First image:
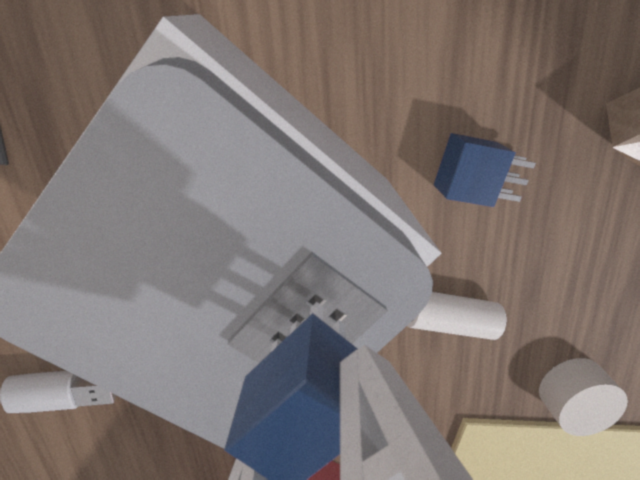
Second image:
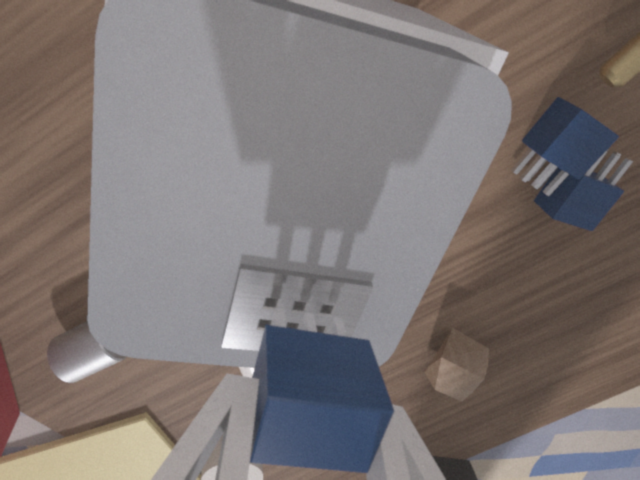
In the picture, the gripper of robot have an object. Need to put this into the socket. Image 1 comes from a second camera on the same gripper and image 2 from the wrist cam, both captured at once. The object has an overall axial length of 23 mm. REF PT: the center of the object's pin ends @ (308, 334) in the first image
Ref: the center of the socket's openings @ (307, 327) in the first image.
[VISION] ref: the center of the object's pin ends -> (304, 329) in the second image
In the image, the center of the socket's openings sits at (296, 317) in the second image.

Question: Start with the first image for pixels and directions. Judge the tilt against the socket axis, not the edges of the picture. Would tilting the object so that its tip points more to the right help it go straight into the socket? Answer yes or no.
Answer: no
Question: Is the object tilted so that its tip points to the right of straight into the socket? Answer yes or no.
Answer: yes
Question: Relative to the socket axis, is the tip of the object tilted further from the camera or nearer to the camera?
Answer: Further
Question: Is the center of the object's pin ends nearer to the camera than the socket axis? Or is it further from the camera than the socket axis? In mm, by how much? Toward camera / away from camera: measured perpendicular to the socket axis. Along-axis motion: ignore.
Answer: Nearer, 1.3 mm
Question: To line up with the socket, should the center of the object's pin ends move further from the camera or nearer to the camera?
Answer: Further
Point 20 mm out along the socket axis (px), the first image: (319, 413)
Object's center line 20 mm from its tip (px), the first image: (298, 422)
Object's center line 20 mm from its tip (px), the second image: (318, 419)
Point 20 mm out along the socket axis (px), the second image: (309, 415)
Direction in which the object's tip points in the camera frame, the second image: [-0.11, -0.41, 0.90]
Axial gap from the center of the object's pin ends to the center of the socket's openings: 3.7 mm
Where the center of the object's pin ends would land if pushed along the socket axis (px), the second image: (302, 314)
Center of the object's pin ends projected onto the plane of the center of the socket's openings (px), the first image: (306, 321)
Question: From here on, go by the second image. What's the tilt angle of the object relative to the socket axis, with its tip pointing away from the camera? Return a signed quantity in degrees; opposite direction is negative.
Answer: 9
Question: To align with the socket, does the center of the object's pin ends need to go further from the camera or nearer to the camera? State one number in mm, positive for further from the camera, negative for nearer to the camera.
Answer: 0.6
